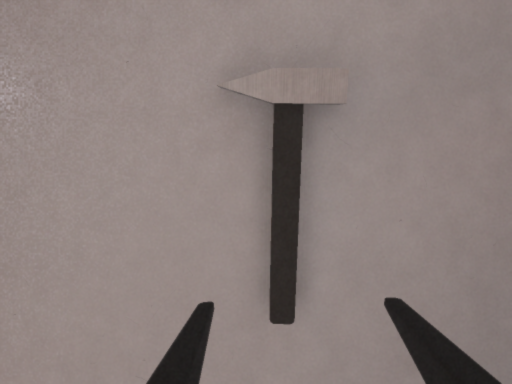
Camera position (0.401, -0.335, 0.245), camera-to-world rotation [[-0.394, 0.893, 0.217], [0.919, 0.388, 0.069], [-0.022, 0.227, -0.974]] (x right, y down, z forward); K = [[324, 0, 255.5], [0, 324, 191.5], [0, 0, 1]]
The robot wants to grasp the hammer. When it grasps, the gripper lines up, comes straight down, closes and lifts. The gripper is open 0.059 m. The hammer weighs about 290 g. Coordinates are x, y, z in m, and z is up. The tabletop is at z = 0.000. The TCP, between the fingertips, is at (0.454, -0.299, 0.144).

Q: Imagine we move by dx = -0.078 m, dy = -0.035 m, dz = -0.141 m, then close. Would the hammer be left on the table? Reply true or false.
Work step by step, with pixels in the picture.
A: Open fingertips: (238, 87) and (321, 83)
Their height above the table: 0.003 m
Way in: a finger hits the hammer at (327, 78).
Answer: true

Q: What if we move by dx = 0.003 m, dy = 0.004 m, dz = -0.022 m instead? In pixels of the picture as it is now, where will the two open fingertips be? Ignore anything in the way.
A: (227, 286) and (369, 283)

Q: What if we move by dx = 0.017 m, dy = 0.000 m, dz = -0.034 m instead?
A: (211, 294) and (339, 291)

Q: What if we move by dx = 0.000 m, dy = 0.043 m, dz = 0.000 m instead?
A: (324, 349) and (492, 346)

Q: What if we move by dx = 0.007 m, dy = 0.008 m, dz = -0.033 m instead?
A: (236, 283) and (367, 280)
